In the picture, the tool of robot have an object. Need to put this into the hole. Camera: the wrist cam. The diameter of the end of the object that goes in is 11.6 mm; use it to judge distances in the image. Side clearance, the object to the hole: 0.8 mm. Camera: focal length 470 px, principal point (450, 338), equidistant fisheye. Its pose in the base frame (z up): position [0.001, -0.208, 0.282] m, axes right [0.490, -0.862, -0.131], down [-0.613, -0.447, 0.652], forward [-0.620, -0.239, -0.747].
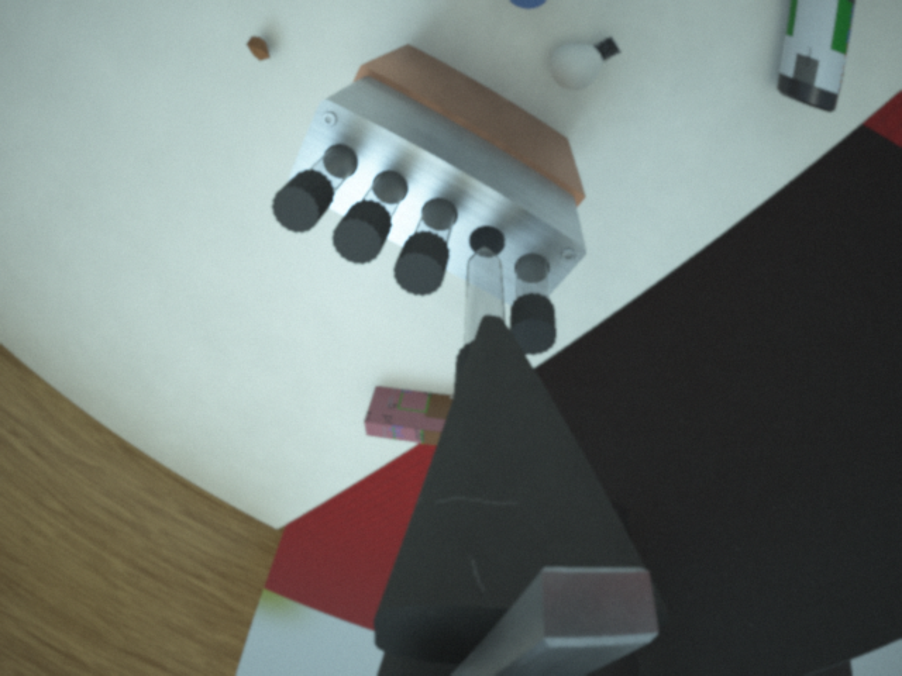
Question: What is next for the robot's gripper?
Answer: Swing the object's back end 4° left, pivoting on its tip. Move the object 0.8 mm closer to the camera. Then slide it straight in.
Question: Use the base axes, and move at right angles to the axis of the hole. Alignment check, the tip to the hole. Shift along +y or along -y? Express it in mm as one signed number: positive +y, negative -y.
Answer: -0.1
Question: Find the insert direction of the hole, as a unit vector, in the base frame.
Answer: [0.00, 0.00, -1.00]
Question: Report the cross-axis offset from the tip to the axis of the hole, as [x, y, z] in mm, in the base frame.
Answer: [0.9, -0.1, 0.0]
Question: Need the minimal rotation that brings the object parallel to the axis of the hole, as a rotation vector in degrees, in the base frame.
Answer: [-3, -4, 0]
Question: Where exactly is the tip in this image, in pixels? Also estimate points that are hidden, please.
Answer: (484, 250)
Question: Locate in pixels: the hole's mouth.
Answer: (486, 241)
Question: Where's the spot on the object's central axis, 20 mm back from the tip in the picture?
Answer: (484, 282)
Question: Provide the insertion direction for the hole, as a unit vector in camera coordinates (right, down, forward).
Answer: [0.13, -0.65, 0.75]
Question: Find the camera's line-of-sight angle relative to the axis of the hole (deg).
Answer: 29
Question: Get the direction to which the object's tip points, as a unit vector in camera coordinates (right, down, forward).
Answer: [0.05, -0.64, 0.77]
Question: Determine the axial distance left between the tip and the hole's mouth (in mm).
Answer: 5.2
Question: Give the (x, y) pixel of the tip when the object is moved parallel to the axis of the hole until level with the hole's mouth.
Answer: (485, 243)
